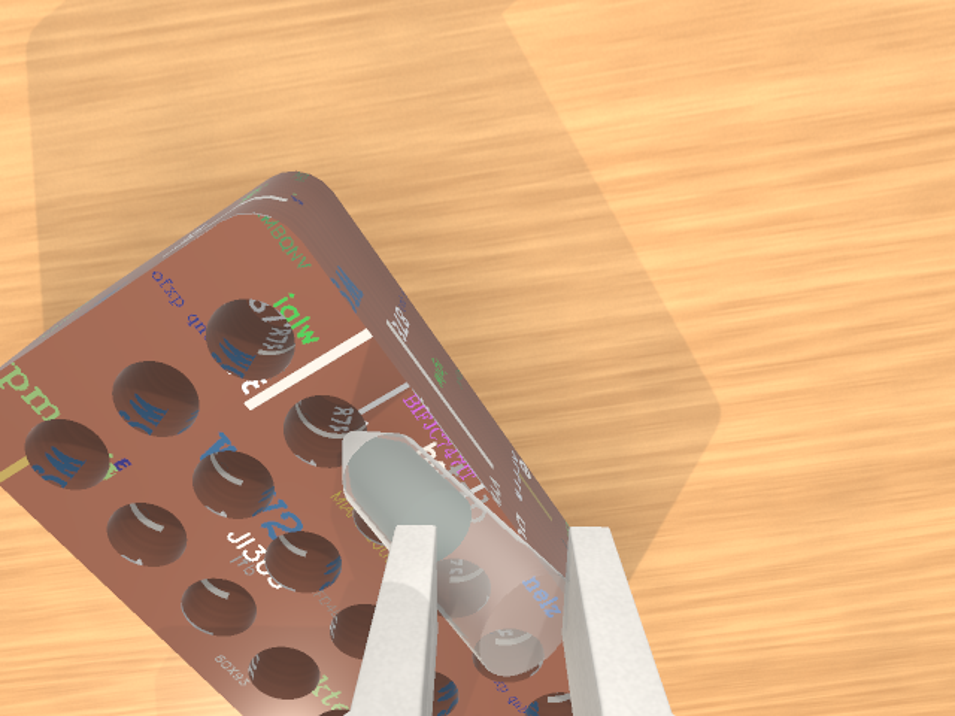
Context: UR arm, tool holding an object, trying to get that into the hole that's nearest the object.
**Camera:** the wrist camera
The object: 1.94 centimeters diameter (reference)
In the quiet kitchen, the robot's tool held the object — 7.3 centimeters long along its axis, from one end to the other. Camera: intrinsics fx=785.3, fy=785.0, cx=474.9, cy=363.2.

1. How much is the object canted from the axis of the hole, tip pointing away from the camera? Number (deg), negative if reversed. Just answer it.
12
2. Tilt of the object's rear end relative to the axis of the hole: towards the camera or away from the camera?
Towards
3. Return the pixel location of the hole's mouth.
(325, 432)
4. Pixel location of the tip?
(352, 440)
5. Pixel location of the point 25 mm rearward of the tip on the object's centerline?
(399, 489)
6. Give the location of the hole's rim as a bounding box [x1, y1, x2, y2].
[283, 395, 367, 467]
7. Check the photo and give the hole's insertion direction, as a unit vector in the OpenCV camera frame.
[-0.01, -0.42, 0.91]
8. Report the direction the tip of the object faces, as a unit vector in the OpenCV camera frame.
[-0.52, -0.34, 0.78]
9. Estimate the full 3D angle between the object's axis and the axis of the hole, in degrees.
31
